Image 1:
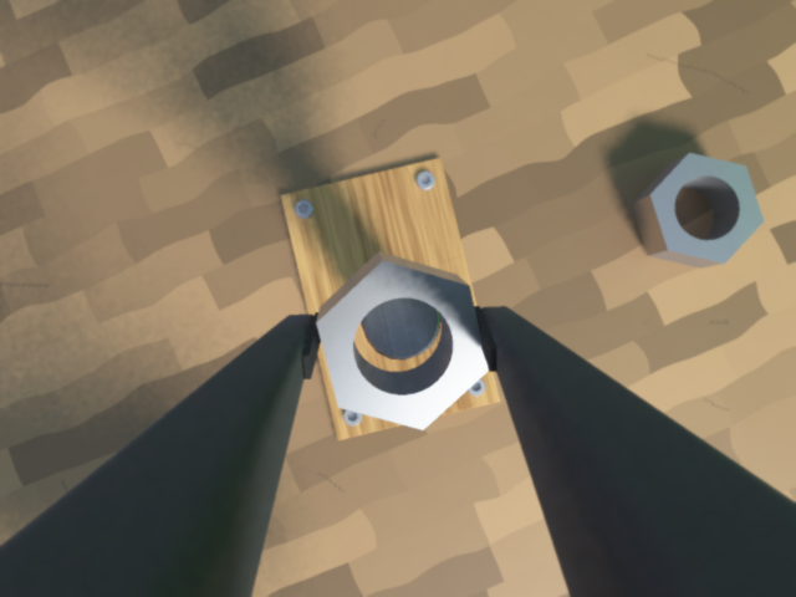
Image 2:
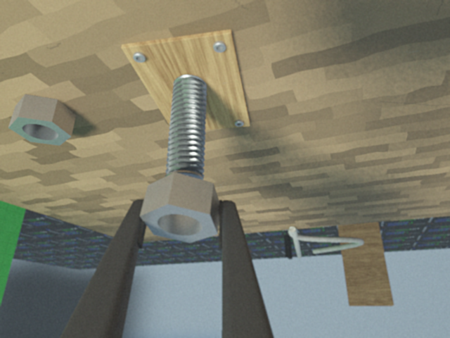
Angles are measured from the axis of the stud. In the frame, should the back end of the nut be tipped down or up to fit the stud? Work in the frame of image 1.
up
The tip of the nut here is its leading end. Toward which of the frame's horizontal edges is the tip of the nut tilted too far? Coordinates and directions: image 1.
Toward the top edge
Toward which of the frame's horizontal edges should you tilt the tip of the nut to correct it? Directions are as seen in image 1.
Toward the bottom edge
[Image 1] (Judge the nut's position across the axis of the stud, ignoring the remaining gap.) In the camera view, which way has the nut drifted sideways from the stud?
To the left
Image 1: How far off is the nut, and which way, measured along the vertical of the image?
2 mm toward the bottom
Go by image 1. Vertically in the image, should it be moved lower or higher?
Higher
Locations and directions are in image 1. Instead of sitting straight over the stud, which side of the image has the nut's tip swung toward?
Left
